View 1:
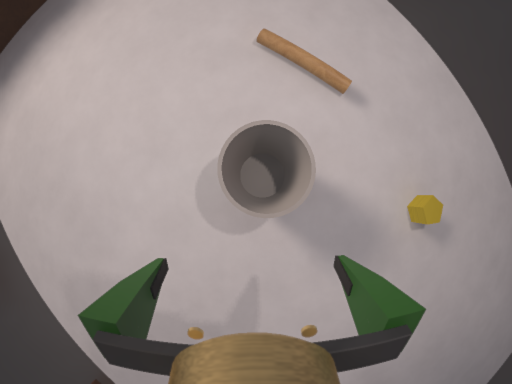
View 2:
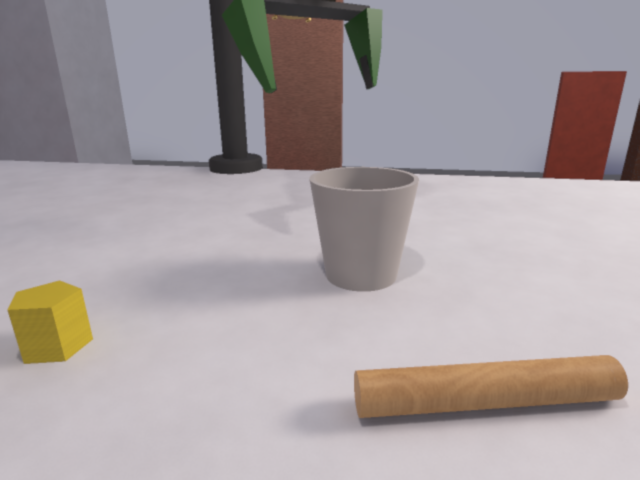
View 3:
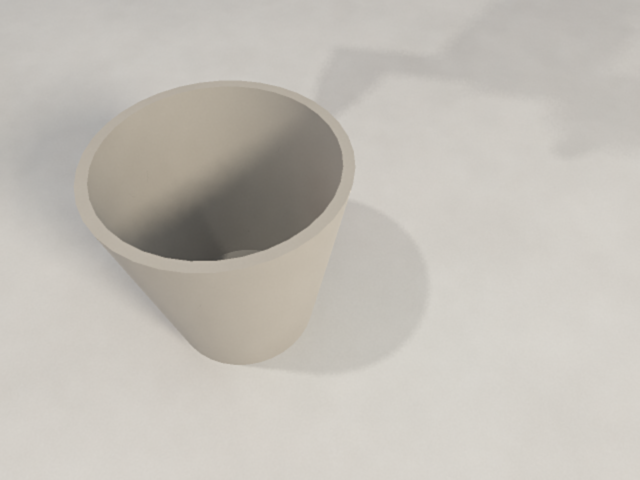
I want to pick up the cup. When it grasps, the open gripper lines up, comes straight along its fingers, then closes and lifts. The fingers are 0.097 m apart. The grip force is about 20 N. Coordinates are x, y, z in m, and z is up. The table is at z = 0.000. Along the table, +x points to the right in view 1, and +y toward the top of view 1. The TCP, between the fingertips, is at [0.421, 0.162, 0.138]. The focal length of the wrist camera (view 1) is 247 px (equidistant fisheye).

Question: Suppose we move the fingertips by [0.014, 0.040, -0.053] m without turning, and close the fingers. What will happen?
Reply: The fingers miss it, and close on air.

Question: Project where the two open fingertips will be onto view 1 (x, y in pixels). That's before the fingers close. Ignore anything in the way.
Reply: [206, 194] and [330, 192]

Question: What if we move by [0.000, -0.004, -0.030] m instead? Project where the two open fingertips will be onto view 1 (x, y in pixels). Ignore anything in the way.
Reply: [181, 257] and [319, 254]

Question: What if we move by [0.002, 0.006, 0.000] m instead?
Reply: [170, 253] and [337, 250]

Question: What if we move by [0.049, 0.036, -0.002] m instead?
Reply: [252, 201] and [403, 198]

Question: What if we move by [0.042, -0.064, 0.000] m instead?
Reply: [241, 357] and [380, 340]

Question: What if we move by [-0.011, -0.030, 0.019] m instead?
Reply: [144, 321] and [321, 323]

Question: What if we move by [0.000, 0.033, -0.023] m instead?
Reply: [177, 204] and [323, 202]

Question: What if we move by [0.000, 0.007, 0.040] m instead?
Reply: [138, 271] and [364, 267]

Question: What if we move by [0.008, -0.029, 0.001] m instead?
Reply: [184, 309] and [344, 304]
